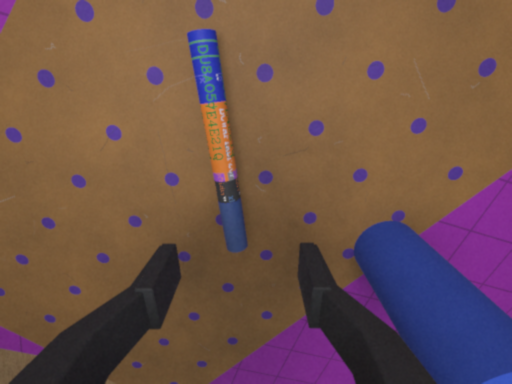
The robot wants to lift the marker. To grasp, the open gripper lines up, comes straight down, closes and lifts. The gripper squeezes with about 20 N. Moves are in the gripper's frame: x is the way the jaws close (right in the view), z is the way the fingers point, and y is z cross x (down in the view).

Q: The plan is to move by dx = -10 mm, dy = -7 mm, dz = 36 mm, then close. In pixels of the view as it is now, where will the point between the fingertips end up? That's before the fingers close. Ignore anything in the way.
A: [227, 216]

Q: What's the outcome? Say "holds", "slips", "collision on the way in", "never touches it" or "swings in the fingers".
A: never touches it

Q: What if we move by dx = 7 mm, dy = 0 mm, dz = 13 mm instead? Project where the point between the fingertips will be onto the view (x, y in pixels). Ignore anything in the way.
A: [251, 246]

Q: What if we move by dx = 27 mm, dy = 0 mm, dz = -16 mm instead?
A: [293, 281]
